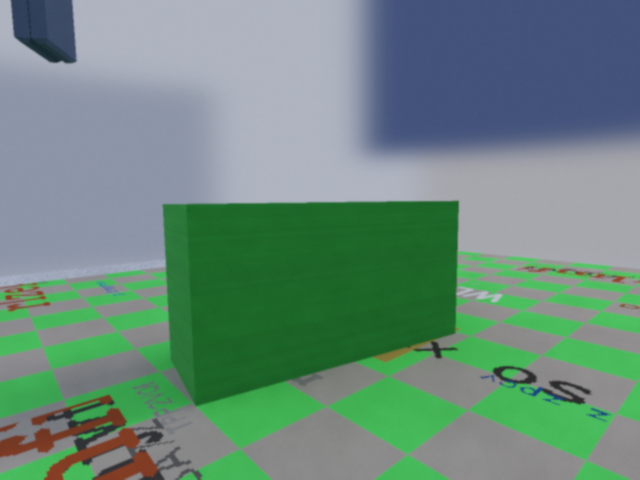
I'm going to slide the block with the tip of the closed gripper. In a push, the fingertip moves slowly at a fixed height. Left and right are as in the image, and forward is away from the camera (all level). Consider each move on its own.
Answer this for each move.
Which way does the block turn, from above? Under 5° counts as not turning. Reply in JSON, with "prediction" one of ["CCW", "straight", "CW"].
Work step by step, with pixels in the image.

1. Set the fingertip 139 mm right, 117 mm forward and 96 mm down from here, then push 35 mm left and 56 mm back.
Center of mass: [323, 275]
Path: [399, 273] to [354, 295]
Looking along the push, its line passes 1 mm right of the center of mass.
The fingertip meets that side 63° from head-on, so it slides along it, and the force ends up left of the center of mass.
That turns it clockwise.
Answer: {"prediction": "CW"}

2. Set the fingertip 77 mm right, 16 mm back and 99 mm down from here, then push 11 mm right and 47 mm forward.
Center of mass: [323, 275]
Path: [287, 368] to [322, 319]
The line of the push goes through the center of mass.
The fingertip meets that side 44° from head-on, so it slides along it, and the force ends up left of the center of mass.
That turns it clockwise.
Answer: {"prediction": "CW"}

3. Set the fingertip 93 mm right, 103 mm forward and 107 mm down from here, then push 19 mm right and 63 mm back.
Center of mass: [323, 275]
Path: [330, 295] to [375, 330]
Looking along the push, its line passes 24 mm left of the center of mass.
Pushing on the left turns it clockwise.
Answer: {"prediction": "CW"}
